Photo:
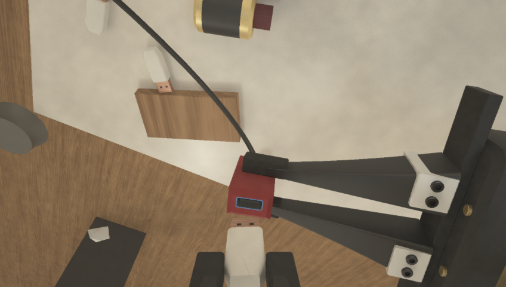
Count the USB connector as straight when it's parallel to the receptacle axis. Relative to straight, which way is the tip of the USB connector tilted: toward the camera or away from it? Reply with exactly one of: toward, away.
away

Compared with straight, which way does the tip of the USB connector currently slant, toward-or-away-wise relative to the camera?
Away from the camera

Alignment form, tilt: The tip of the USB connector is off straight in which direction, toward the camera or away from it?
The tip is off straight by 6° away from the camera.

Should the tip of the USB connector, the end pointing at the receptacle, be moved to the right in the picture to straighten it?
Yes

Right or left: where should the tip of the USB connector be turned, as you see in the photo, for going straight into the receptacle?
right

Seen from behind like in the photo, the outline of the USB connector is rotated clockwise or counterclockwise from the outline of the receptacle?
counterclockwise

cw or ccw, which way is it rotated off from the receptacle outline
ccw

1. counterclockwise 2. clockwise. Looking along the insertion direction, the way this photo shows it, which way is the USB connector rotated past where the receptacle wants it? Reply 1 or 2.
1
